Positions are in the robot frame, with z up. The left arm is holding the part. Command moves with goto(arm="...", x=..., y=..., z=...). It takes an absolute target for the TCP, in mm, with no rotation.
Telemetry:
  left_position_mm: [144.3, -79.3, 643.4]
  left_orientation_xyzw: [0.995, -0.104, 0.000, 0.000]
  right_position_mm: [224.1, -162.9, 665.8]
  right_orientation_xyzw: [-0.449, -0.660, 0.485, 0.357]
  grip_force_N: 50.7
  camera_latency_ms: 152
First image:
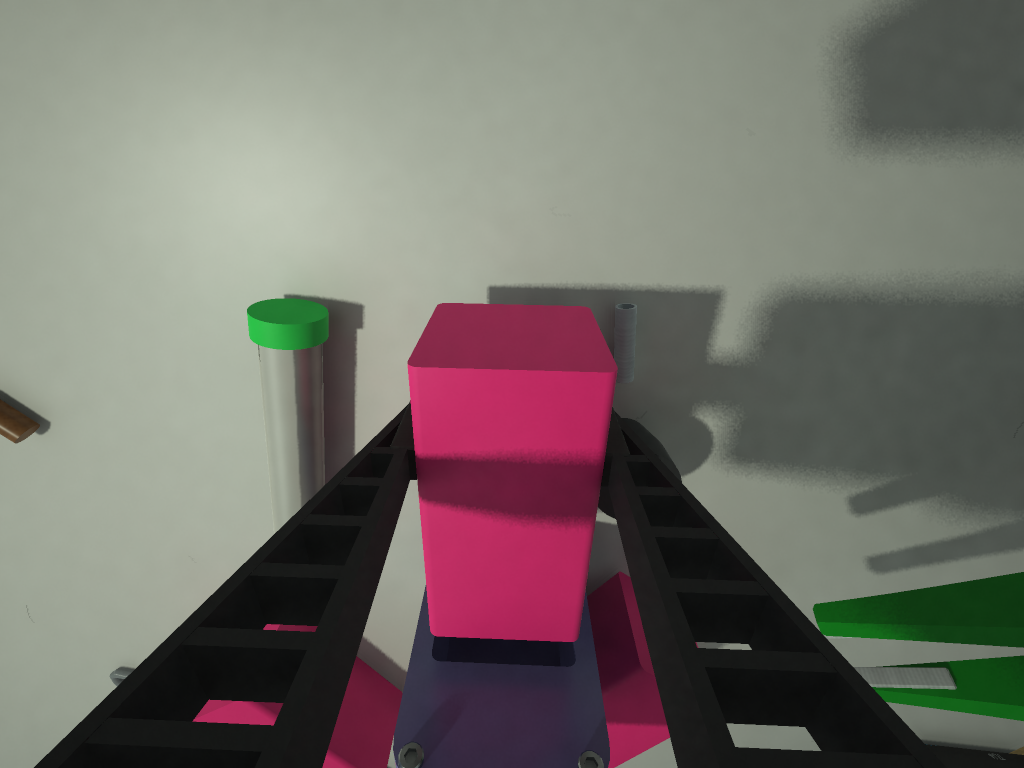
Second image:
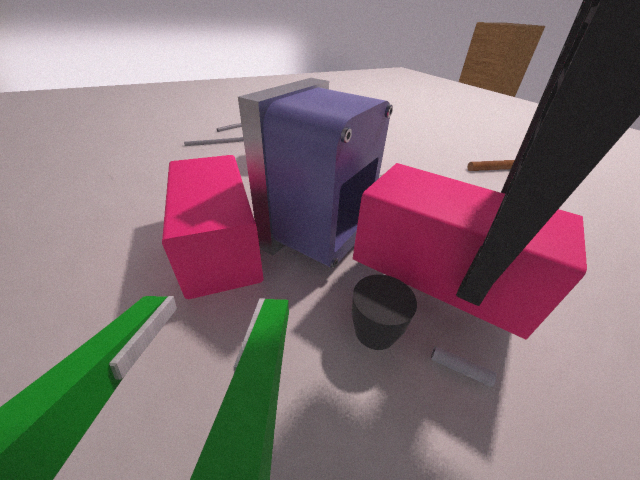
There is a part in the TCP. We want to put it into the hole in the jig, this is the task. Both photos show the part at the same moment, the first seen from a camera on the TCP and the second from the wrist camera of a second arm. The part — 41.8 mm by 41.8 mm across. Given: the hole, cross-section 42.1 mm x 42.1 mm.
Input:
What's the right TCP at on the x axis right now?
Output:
224.1 mm
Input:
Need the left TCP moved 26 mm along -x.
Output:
goto(arm="left", x=118.3, y=-79.3, z=643.4)
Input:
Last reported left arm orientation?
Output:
[0.995, -0.104, 0.000, 0.000]
